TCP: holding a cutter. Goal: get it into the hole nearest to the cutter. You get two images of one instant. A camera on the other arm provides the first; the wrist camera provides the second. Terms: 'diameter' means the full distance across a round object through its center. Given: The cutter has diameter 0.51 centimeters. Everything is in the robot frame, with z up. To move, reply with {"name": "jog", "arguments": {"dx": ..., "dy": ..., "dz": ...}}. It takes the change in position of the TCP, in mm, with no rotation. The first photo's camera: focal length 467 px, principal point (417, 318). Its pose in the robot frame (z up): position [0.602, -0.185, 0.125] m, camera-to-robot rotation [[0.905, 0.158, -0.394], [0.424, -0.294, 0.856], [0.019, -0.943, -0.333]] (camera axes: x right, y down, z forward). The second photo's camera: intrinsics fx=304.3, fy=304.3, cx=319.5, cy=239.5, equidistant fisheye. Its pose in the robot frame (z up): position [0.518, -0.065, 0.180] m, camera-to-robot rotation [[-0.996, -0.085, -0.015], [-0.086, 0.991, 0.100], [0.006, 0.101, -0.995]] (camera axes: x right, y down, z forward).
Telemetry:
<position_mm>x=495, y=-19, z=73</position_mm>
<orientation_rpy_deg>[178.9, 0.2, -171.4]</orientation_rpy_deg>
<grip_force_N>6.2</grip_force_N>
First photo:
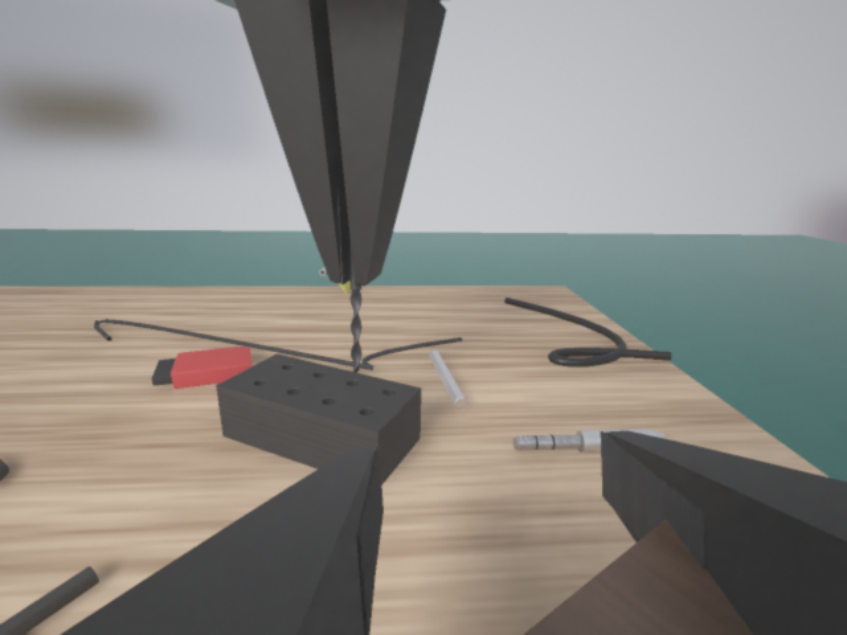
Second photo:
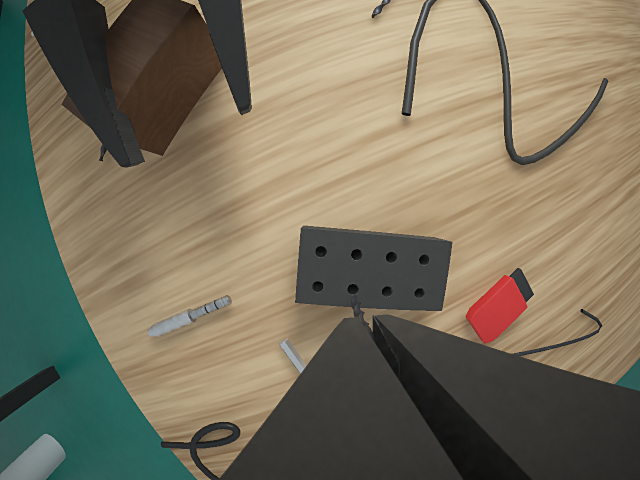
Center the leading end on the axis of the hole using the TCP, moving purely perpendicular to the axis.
{"name": "jog", "arguments": {"dx": 1, "dy": -4, "dz": 0}}
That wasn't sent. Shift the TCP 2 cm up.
{"name": "jog", "arguments": {"dx": 0, "dy": 0, "dz": 20}}
